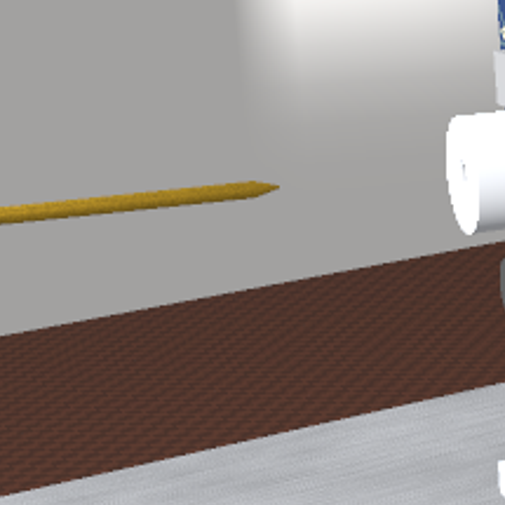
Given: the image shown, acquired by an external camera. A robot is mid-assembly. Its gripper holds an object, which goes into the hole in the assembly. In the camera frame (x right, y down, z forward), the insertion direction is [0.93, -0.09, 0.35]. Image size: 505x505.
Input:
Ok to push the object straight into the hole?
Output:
No. Tilt the object's back end 5° toward the viewer, pivoting on its tip. Move the object 1.2 mm toward the bottom of the picture and 2.4 mm away from the viewer. Then slide it straight in.
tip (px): [279, 186]
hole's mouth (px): [462, 175]
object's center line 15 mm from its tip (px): [133, 202]
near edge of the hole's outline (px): [465, 175]
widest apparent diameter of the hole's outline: 26 px
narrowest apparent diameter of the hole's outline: 7 px
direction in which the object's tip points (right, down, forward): [0.96, -0.08, 0.27]
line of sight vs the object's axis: 84°
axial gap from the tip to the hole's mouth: 20.3 mm
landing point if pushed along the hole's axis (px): [466, 163]
